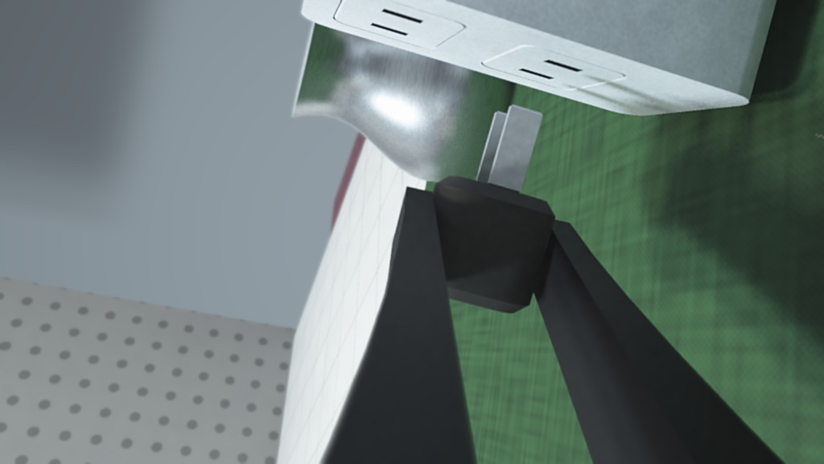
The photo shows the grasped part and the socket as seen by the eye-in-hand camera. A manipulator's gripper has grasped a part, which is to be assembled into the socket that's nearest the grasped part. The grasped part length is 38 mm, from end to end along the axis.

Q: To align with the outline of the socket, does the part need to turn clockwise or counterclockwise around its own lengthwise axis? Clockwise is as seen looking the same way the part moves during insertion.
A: clockwise
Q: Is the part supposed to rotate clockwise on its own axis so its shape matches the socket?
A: yes
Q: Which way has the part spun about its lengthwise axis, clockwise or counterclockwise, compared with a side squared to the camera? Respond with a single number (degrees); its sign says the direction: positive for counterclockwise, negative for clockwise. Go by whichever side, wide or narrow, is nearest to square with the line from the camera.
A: -12
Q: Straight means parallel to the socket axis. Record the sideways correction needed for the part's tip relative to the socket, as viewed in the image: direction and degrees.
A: Left, 2°
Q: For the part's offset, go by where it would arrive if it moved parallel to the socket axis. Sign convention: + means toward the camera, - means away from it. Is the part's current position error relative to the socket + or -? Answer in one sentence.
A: The error is +.
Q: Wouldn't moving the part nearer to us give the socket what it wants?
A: No
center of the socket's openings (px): (549, 70)
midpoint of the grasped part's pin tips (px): (518, 112)
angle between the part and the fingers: 71°
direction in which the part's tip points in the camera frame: [0.27, -0.96, -0.06]
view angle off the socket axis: 77°
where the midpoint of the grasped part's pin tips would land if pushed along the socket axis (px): (530, 62)
